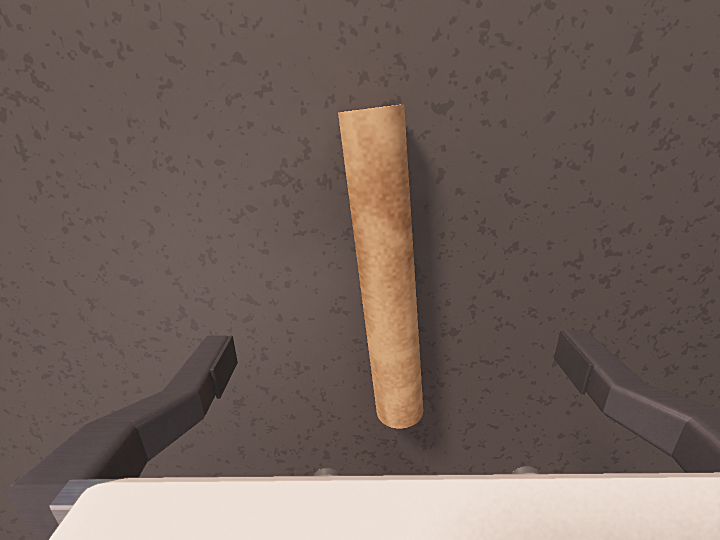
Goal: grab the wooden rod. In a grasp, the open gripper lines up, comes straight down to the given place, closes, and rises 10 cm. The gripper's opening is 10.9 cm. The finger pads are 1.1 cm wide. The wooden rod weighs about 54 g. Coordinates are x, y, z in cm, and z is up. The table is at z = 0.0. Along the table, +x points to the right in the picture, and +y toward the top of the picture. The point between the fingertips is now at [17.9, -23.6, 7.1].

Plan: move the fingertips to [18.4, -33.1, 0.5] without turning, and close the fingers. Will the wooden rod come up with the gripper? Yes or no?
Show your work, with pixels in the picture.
Open fingertips: [298, 413] and [478, 411]
Their height above the table: 0.5 cm
Way in: clear.
Between the pads: nothing. They close 0.3 cm to the side of it.
Answer: No

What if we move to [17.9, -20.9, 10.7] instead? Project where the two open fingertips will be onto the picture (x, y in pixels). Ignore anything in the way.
[170, 342] and [659, 335]

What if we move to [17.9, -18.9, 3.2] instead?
[250, 188] and [533, 183]

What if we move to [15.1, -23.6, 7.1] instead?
[156, 348] and [476, 344]

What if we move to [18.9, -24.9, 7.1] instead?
[269, 380] and [577, 376]
